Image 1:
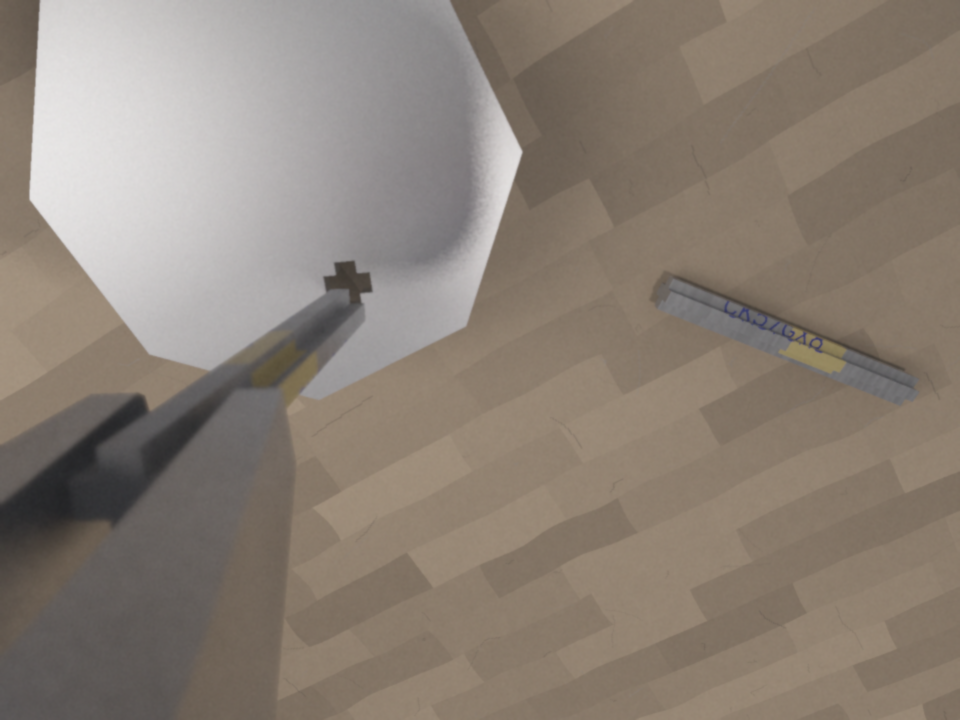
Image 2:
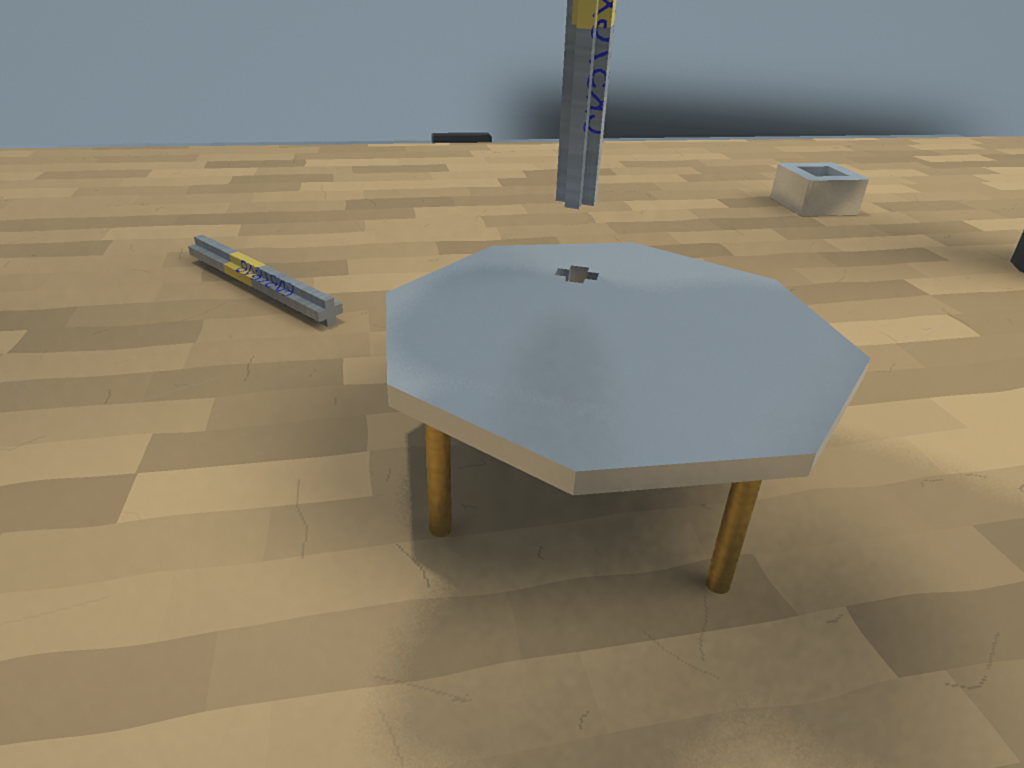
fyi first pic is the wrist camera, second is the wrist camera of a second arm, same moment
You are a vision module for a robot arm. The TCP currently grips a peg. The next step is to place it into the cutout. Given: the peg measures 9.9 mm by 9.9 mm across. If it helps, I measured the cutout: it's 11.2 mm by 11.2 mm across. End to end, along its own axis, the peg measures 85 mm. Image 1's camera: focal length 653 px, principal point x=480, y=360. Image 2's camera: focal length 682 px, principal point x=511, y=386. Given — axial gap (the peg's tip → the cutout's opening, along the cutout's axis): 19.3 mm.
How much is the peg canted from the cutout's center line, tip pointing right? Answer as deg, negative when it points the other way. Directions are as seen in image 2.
0
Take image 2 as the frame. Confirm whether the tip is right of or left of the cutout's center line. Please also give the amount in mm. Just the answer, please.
Left, 1.9 mm
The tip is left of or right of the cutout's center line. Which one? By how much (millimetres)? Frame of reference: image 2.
Left, 1.9 mm
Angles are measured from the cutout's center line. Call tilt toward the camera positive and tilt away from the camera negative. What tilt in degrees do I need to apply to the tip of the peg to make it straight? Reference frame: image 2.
+7°
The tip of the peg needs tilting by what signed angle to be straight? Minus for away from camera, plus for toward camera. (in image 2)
+7°
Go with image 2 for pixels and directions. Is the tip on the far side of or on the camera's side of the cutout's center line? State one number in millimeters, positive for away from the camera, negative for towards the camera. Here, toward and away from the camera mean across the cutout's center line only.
1.2
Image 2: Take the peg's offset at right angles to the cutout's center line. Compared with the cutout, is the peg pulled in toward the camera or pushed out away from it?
Pushed out
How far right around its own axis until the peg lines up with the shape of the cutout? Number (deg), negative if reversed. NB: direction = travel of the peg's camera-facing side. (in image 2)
4
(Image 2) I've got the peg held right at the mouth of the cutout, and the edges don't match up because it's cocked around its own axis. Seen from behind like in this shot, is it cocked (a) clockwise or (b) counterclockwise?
a
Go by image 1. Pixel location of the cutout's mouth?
x=348, y=284
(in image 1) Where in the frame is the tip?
x=341, y=312
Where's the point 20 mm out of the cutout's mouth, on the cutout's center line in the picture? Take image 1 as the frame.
x=331, y=309
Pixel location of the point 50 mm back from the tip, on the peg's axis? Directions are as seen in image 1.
x=263, y=380
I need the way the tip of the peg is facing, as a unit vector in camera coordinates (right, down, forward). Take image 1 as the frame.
[0.01, -0.26, 0.97]
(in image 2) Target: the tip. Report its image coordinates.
x=576, y=200
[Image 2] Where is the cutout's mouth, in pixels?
x=576, y=274
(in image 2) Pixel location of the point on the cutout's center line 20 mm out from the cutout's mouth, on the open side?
x=583, y=199
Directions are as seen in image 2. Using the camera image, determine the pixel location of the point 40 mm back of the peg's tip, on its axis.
x=589, y=25
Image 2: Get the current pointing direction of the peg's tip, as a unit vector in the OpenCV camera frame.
[-0.01, 0.78, 0.63]
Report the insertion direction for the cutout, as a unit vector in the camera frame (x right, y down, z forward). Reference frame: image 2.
[-0.03, 0.85, 0.53]
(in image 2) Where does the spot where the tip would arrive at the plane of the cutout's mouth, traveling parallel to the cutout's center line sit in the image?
x=570, y=271
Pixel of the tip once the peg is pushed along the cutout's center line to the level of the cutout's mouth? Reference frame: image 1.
x=357, y=287
